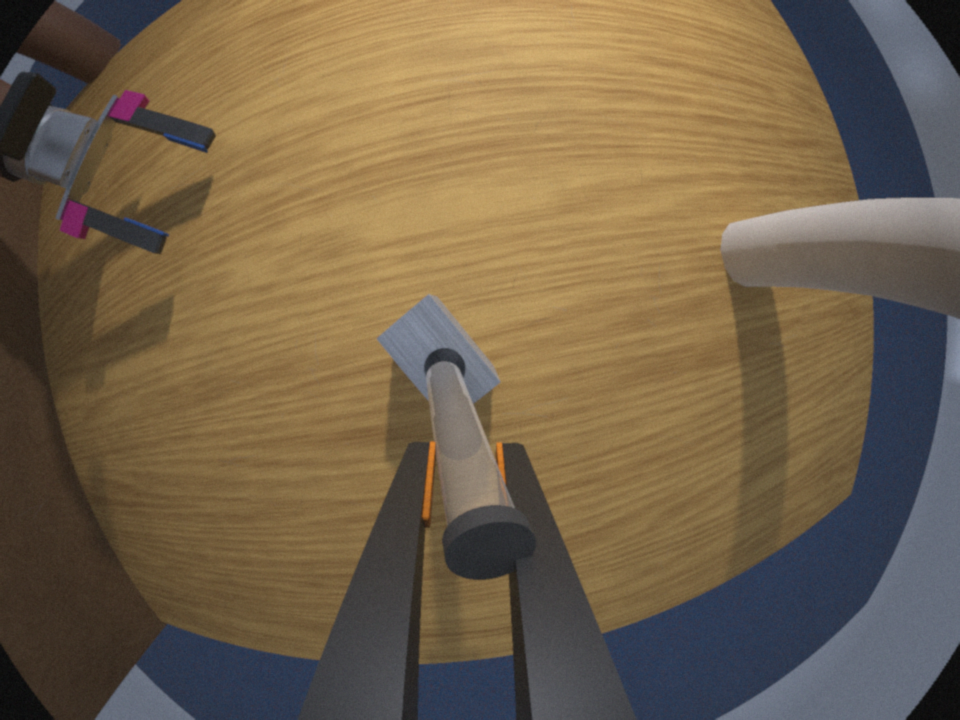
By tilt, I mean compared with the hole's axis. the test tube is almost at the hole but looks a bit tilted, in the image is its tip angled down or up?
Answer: its tip is angled up.

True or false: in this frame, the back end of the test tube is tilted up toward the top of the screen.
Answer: False

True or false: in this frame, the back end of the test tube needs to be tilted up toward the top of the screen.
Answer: True

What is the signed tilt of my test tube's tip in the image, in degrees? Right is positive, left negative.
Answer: -9°

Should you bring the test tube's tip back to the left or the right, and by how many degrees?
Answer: The right, 9°

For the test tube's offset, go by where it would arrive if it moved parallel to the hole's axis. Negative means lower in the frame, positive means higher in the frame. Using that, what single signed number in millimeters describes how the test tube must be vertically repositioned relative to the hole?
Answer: +3 mm

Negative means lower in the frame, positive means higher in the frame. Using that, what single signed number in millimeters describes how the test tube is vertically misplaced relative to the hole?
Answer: -3 mm
